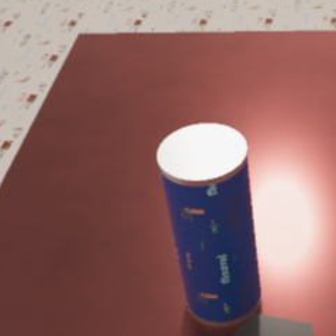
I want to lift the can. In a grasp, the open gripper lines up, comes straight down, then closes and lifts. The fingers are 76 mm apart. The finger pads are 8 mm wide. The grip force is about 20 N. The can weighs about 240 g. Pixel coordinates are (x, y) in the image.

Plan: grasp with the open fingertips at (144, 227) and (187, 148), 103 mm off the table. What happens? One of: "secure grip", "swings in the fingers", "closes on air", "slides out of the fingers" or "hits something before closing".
slides out of the fingers
